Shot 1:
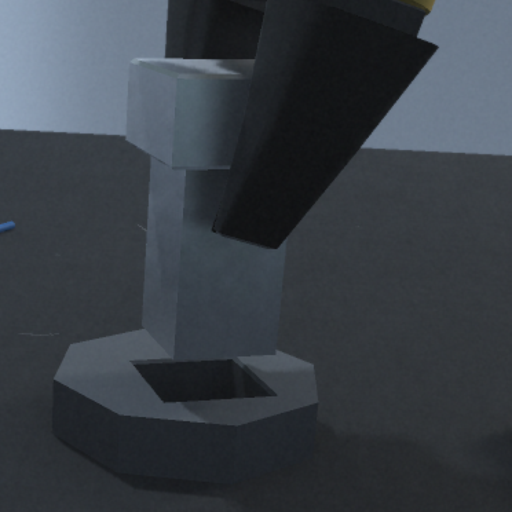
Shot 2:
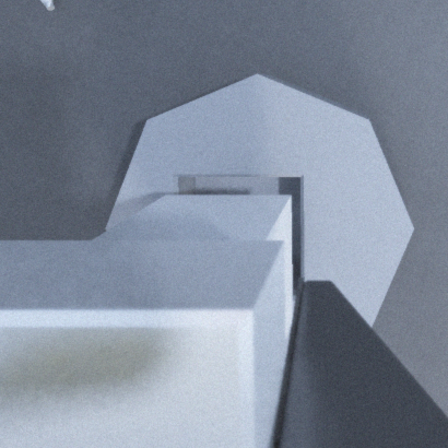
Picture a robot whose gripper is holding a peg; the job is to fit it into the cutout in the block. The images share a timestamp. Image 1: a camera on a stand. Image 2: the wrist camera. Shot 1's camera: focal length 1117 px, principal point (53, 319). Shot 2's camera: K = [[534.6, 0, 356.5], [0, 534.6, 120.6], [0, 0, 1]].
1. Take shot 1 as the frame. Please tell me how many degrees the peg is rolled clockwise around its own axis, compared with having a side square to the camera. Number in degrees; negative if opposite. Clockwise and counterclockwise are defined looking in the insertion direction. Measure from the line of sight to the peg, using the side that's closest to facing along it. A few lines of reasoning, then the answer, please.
Across its tip, its midline runs from (156, 342) to (255, 337)
Square to the camera, that would run from (154, 335) to (259, 343)
So it's rolled about 21° anticlockwise
Final answer: -21
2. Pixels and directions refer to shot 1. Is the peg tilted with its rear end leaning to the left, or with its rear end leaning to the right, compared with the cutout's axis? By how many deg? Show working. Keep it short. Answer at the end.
Tip at (206, 339)
50 mm back along its center line: (220, 148)
If it were straight, that would be at (220, 148)
The difference has a component of 0.2 px to the right
At about 4.09 px/mm, that's 0.2 / 4.09 = 0.0 mm
Its rear end leans asin(0.0 / 50) = 0° that way
Final answer: 0°
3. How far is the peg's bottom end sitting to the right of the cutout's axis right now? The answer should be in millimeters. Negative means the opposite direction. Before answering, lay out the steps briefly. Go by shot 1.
Tip at (206, 339), cutout at (201, 377)
Gap along the axis ≈ 10.5 mm
Pushed straight in, it lands at (203, 377)
Its miss has a component of 2.7 px to the right
Scale that way ≈ 3.83 px/mm
Offset = 2.7 / 3.83 = 0.7 mm
Final answer: 0.7
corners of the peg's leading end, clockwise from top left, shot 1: (141, 325), (236, 321), (275, 354), (173, 360)
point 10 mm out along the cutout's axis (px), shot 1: (203, 341)
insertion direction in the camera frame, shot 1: [-0.03, 0.95, 0.31]
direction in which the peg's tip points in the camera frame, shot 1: [-0.03, 0.95, 0.31]
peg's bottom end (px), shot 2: (229, 256)
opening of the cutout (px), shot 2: (239, 238)
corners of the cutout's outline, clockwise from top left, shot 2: (176, 177), (299, 177), (300, 297), (180, 297)
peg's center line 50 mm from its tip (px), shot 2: (132, 391)
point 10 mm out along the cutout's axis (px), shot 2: (229, 252)
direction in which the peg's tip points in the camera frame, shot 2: [0.00, -0.08, 1.00]
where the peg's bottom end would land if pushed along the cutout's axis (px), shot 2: (240, 241)
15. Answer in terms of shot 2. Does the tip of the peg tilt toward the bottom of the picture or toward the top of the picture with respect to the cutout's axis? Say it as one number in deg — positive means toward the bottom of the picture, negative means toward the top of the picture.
0
